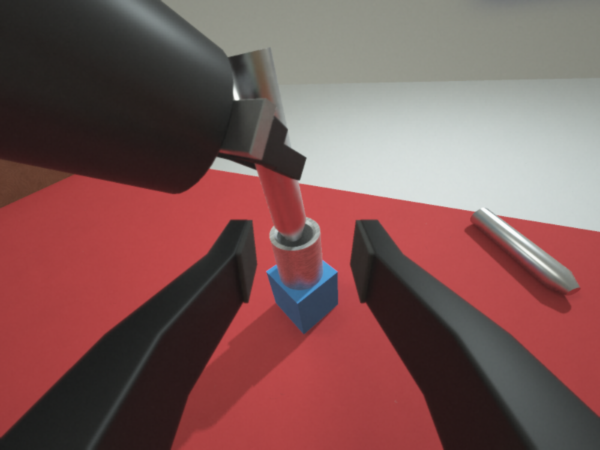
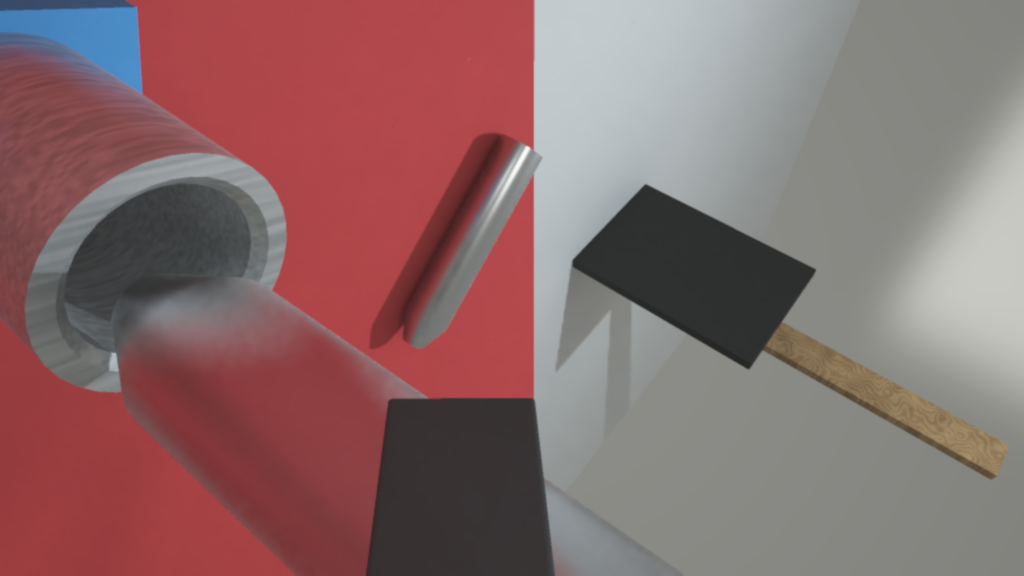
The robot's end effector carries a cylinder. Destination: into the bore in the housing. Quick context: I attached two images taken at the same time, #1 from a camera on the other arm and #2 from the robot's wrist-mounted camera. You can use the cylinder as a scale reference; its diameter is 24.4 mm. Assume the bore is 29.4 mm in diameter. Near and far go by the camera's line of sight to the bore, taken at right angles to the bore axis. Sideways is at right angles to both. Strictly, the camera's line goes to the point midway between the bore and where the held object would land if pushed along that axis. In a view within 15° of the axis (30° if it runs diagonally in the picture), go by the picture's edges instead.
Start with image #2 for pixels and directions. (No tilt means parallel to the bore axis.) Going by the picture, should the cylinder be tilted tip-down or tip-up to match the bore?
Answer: tip-up

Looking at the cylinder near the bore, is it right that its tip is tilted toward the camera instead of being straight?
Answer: No

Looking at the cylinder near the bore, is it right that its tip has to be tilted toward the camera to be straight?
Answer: Yes

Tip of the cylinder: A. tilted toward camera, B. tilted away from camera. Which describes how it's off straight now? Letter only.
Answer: B

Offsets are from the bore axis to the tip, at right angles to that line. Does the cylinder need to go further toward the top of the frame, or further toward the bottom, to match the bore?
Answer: Further toward the top

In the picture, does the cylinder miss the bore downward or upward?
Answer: It misses downward in the picture.
